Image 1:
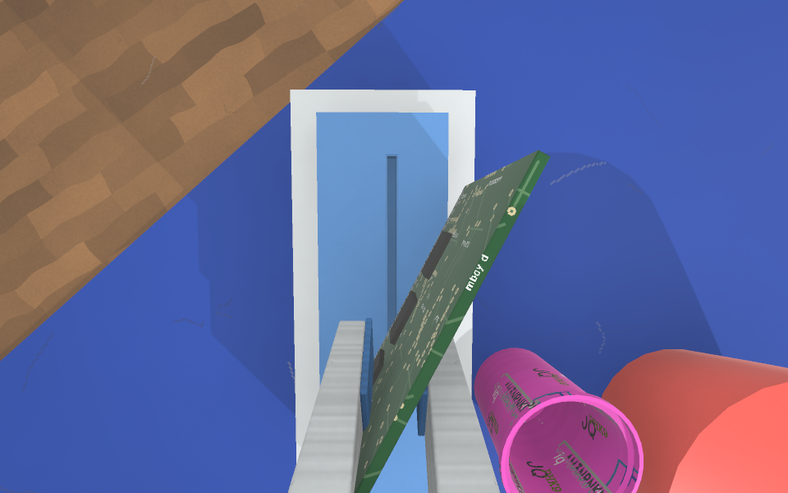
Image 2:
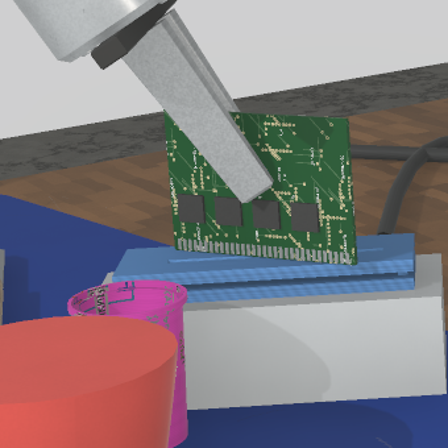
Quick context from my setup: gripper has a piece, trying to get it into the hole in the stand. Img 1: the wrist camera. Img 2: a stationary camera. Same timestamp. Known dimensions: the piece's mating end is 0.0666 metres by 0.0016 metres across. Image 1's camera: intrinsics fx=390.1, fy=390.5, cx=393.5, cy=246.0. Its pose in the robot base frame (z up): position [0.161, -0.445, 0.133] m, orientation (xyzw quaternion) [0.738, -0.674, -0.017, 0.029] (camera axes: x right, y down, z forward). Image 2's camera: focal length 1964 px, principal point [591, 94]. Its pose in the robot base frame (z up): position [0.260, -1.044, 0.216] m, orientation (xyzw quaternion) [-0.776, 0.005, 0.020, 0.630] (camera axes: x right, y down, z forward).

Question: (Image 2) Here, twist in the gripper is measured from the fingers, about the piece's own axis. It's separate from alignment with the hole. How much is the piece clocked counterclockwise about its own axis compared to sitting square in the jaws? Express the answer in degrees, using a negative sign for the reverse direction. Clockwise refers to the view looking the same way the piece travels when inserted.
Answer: -27
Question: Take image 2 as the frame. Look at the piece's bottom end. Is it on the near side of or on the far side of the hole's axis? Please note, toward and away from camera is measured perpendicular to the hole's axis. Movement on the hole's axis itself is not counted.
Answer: Near side
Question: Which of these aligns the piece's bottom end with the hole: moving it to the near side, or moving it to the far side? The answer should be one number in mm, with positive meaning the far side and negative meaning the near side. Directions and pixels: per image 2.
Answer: 1.9
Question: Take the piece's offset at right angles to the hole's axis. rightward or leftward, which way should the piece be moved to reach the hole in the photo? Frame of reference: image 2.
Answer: rightward
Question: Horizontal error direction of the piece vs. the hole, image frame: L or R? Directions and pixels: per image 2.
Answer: L
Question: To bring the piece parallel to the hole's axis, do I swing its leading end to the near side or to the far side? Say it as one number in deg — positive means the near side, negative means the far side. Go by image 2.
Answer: -1
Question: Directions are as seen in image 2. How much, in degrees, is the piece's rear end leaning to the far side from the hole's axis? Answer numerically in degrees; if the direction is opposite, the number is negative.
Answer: 1
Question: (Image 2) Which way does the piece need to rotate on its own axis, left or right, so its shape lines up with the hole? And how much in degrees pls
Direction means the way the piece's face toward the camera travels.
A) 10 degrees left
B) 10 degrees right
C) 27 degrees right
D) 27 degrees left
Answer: C
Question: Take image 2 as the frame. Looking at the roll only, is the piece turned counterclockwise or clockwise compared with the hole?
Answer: Clockwise
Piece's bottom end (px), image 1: [401, 313]
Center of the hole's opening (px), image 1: [391, 299]
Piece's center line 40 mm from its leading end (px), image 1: [407, 384]
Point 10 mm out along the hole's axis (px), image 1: [392, 308]
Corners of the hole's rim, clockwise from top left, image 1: [387, 158], [396, 158], [396, 433], [387, 433]
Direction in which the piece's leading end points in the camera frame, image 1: [0.00, -0.06, 1.00]
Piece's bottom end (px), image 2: [264, 257]
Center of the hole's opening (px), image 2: [276, 255]
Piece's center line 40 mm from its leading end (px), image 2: [255, 133]
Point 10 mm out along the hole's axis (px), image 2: [273, 225]
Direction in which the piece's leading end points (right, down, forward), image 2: [0.04, 0.98, 0.19]
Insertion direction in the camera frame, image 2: [0.04, 0.98, 0.21]
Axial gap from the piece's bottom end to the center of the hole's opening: 0.3 mm
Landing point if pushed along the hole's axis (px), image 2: [264, 258]
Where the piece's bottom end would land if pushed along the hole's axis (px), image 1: [401, 313]
